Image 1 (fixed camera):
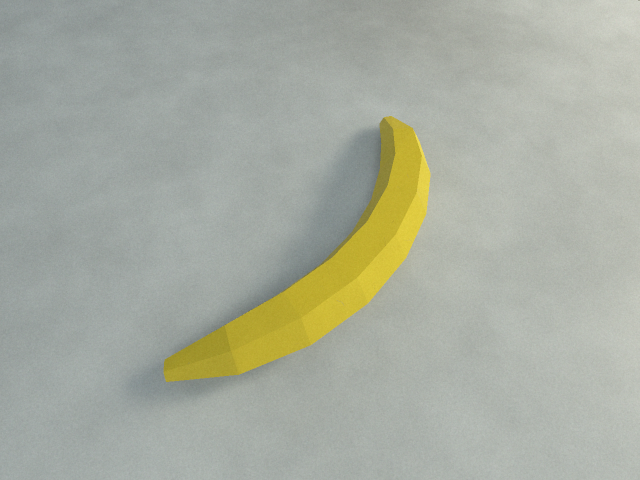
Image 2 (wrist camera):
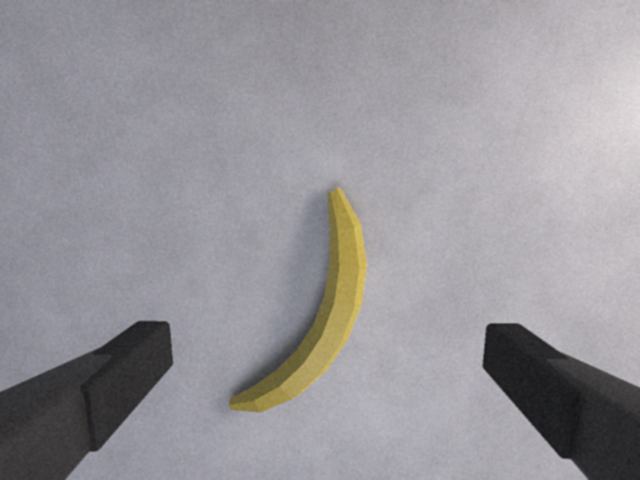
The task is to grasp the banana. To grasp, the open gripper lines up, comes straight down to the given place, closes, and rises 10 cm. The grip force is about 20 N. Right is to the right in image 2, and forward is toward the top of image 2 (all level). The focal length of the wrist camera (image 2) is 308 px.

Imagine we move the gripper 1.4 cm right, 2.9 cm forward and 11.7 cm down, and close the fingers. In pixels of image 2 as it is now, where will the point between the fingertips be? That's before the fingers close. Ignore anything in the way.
(348, 215)

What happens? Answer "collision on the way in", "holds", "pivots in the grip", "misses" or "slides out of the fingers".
holds
